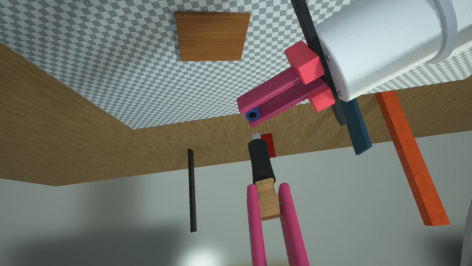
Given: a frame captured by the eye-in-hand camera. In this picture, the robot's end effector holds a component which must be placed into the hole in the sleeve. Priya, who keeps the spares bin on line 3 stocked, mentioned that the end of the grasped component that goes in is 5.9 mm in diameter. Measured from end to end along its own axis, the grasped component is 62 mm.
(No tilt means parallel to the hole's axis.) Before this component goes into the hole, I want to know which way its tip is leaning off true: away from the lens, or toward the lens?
Toward the lens
